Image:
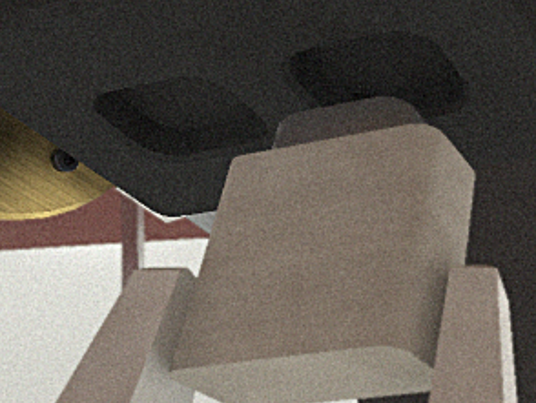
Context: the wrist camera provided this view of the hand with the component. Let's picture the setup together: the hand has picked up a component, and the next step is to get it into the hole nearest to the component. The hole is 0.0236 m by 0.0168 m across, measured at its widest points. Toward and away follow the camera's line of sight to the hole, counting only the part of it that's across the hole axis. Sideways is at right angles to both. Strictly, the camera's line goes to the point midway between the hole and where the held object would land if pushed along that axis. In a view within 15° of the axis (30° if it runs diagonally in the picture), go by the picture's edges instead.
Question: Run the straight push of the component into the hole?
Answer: Yes. It's lined up and straight, so slide it straight in.
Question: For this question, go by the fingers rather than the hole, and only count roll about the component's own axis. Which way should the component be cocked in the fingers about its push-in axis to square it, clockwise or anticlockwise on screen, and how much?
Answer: clockwise, 15°
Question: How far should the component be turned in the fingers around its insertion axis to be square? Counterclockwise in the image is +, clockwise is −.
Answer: -15°
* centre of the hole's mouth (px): (377, 83)
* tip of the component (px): (362, 132)
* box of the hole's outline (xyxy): [287, 36, 463, 125]
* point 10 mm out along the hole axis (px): (365, 139)
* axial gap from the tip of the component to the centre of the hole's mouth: 0.9 cm
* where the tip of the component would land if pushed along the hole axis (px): (372, 84)
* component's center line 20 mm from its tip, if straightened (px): (335, 258)
